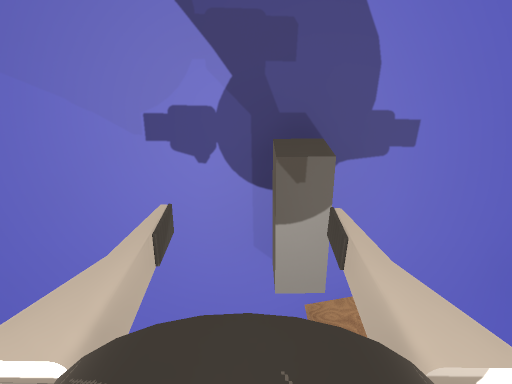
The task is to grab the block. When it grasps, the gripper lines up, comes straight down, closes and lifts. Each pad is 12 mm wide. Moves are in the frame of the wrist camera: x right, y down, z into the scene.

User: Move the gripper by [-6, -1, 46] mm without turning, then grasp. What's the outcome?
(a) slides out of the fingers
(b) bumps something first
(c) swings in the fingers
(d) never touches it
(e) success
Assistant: b

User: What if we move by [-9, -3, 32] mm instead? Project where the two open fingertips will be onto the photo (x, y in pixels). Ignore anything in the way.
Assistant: [169, 206] and [293, 209]

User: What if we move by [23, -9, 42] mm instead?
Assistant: [240, 193] and [357, 196]

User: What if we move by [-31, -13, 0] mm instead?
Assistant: [89, 182] and [244, 186]

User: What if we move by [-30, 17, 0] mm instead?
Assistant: [92, 263] and [248, 266]

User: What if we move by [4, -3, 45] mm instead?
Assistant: [202, 205] and [317, 208]

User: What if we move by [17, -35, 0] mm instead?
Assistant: [219, 122] and [374, 126]

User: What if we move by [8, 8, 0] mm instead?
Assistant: [195, 239] and [350, 242]
